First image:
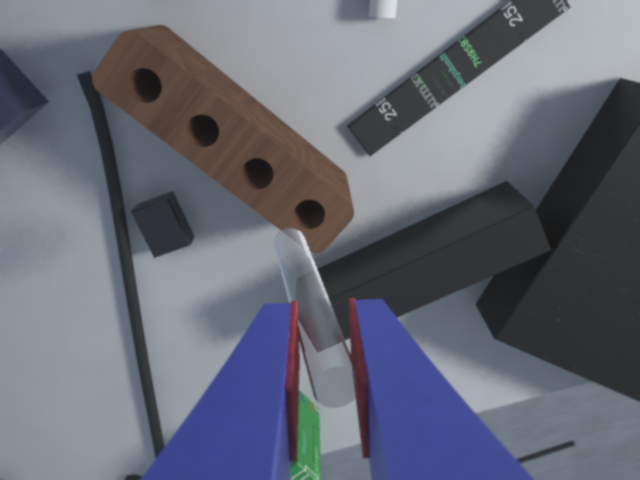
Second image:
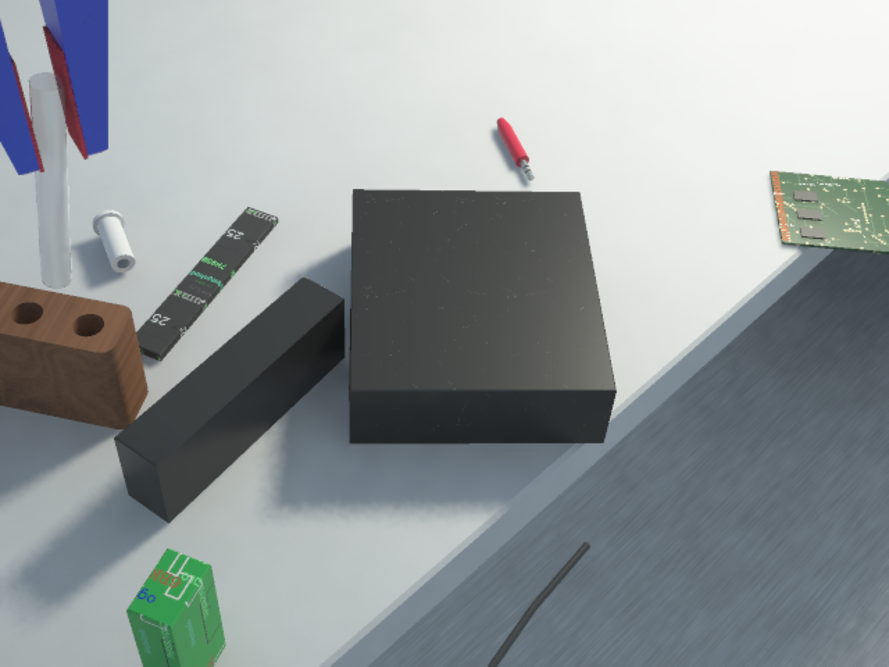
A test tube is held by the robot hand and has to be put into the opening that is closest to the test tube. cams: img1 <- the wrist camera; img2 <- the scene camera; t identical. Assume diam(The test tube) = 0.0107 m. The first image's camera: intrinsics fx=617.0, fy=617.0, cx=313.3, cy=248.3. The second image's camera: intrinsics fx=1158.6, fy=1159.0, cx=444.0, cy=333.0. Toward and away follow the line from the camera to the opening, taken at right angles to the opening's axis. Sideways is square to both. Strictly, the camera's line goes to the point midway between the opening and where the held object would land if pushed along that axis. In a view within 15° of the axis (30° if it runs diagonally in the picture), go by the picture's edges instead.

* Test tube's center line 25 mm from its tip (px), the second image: (54, 227)
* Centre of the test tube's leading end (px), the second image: (56, 279)
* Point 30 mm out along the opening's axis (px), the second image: (74, 269)

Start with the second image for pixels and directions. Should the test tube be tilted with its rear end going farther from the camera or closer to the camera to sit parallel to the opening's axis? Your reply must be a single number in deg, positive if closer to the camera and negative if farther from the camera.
0

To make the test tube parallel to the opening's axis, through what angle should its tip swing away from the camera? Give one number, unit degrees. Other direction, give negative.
0

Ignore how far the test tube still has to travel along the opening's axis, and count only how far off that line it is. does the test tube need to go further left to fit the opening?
no

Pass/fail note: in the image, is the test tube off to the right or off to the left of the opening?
Off to the left
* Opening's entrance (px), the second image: (88, 325)
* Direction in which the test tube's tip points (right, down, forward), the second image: [-0.19, 0.71, 0.68]
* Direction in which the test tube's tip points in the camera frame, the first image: [-0.16, -0.38, 0.91]
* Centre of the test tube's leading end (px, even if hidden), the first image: (289, 241)
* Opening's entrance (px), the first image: (309, 214)
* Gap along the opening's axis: 28 mm
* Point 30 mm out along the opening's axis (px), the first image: (309, 243)
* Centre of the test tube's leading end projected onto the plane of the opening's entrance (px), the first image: (291, 215)
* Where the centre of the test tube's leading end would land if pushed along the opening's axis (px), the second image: (70, 331)

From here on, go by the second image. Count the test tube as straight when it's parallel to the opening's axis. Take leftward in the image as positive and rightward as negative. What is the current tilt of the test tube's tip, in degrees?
9°

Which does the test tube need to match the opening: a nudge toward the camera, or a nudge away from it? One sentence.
It needs a nudge away from the camera.

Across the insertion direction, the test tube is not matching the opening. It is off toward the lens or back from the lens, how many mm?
Toward the lens, 1 mm.
